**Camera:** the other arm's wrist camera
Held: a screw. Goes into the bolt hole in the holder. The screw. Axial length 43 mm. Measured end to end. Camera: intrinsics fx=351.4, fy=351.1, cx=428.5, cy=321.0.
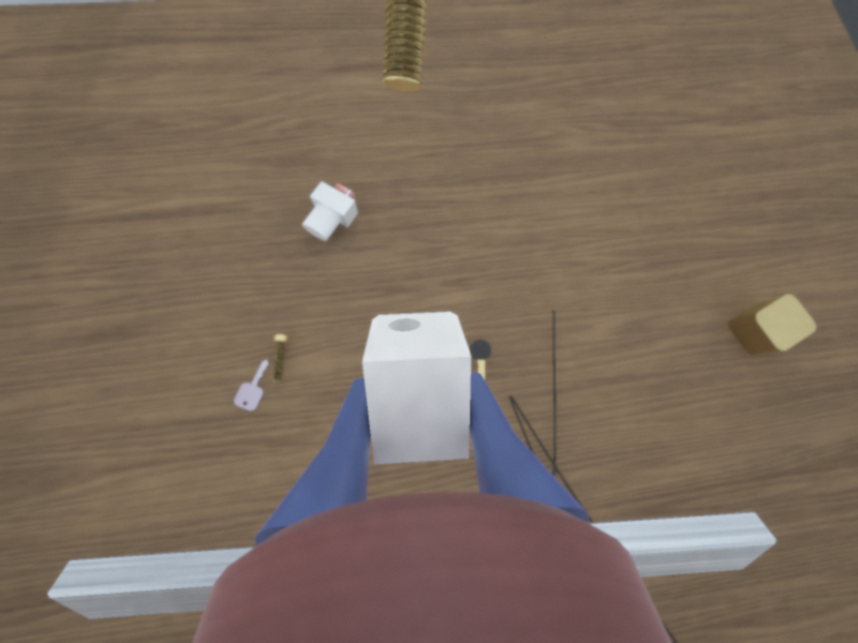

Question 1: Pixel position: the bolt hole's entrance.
[404, 324]

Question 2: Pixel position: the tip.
[402, 86]

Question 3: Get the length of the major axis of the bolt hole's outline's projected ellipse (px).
32

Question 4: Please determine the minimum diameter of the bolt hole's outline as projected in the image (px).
13

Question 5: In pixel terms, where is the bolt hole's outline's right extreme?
[420, 323]

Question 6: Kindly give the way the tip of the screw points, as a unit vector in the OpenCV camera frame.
[-0.09, 0.94, 0.32]

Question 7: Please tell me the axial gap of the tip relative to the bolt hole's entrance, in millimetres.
55

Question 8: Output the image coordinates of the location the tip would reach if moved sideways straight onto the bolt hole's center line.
[390, 92]

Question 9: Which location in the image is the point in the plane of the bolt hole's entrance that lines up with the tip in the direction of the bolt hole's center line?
[414, 333]

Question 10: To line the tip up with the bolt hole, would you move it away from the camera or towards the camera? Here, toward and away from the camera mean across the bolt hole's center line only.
Away

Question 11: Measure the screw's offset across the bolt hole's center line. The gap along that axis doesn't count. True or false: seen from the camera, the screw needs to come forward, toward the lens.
False

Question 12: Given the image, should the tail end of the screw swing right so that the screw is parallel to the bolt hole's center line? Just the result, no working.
No

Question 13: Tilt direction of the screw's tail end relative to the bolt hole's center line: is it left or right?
Right
